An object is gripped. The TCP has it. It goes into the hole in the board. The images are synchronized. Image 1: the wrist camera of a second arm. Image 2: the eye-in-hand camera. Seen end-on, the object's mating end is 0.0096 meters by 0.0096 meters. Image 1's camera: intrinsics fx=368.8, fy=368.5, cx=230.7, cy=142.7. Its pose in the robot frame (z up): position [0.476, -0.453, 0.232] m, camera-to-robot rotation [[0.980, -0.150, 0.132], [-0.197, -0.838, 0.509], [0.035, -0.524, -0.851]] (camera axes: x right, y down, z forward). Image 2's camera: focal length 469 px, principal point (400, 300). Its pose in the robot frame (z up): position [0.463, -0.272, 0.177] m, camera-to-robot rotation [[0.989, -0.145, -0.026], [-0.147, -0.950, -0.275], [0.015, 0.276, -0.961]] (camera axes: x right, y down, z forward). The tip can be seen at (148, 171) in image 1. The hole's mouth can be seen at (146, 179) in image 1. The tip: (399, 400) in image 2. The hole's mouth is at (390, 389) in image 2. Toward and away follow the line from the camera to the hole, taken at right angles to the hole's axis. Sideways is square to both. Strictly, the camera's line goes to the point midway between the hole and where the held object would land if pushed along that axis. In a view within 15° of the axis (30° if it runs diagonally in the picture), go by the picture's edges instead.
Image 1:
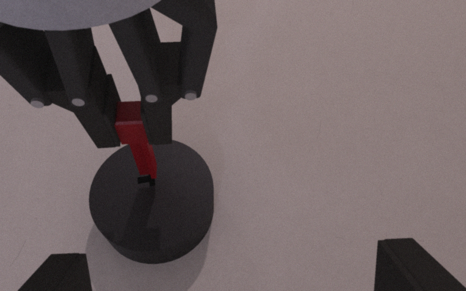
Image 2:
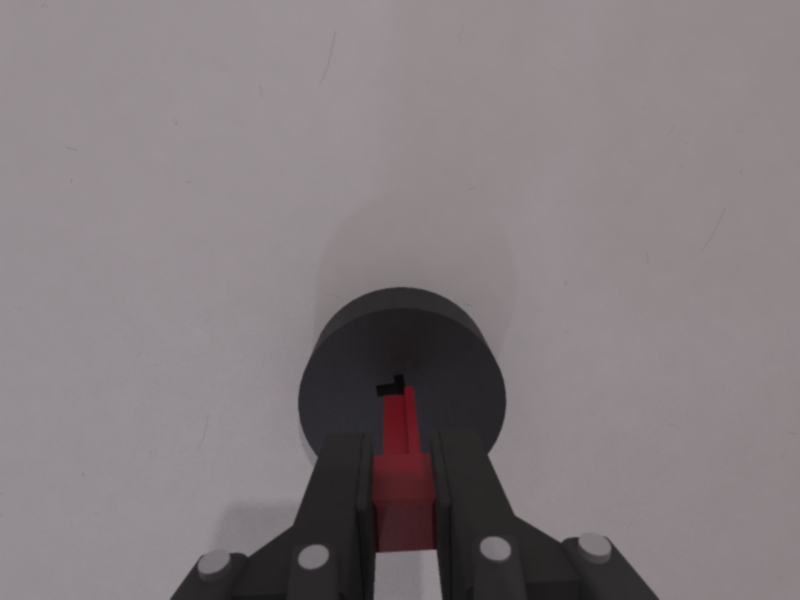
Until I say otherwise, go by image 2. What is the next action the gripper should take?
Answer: Roll the object 6° counterclockwise, as seen from its back end. Move the object 0.0027 m left. Then slide it straight in.
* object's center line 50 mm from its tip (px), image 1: (133, 121)
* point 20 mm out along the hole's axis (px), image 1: (140, 163)
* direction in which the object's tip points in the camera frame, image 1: [-0.04, 0.54, 0.84]
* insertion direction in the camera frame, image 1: [-0.03, 0.52, 0.85]
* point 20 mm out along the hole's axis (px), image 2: (390, 418)
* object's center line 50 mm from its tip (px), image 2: (404, 502)
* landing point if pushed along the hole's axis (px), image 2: (398, 387)
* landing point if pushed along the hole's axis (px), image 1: (150, 178)
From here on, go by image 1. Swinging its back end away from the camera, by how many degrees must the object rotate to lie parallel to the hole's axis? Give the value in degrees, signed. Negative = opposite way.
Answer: -1
